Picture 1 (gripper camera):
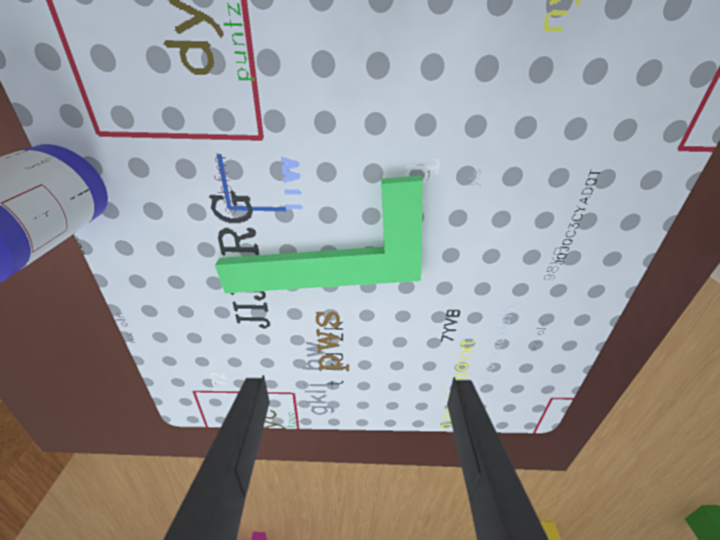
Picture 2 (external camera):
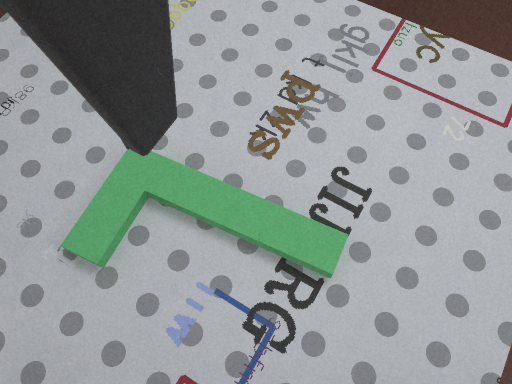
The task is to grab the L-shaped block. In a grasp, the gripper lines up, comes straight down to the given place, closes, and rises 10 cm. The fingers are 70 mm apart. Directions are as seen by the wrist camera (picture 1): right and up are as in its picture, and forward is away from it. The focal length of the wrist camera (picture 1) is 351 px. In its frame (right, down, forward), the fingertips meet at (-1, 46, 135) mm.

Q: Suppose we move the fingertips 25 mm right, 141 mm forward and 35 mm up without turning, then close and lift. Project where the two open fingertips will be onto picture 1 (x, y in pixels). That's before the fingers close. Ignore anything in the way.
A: (346, 284) and (435, 284)

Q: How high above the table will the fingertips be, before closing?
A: 3 mm

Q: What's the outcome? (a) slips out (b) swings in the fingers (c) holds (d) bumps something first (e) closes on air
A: d

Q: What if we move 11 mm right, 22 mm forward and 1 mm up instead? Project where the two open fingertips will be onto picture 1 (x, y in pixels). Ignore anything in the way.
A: (304, 369) and (460, 370)

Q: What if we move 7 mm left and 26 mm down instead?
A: (249, 455) and (431, 457)
